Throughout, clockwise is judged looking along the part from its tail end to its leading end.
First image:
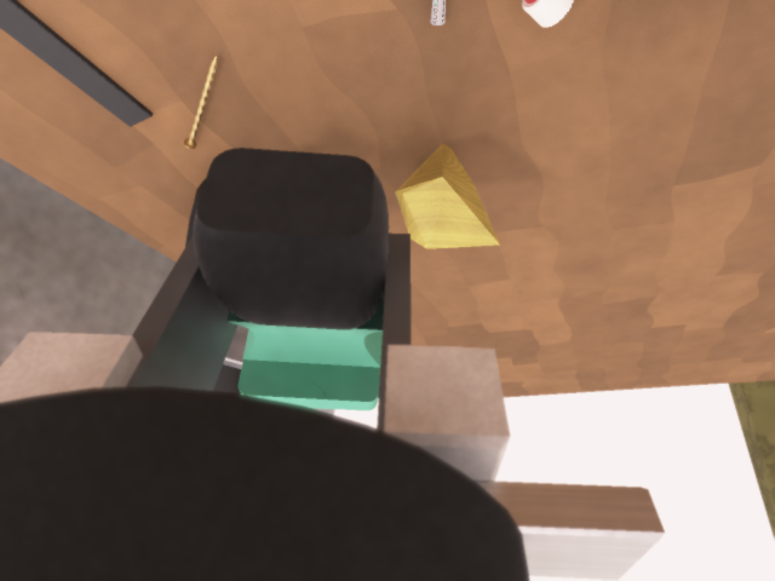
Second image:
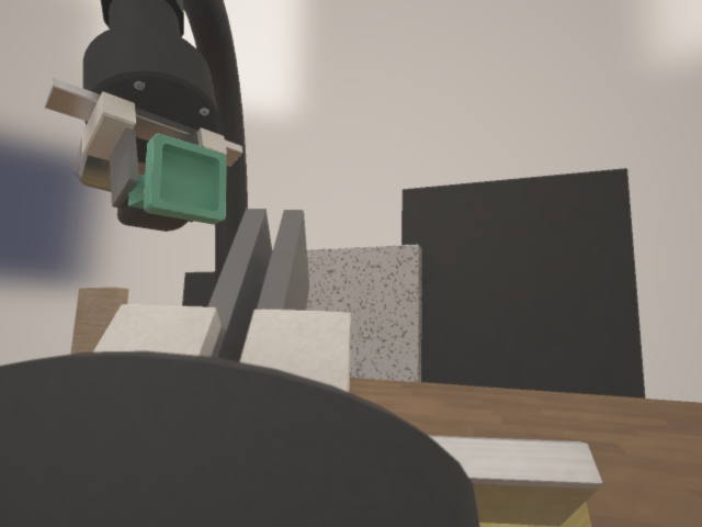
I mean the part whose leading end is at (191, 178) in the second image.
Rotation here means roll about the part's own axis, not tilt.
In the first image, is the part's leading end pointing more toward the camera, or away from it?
away
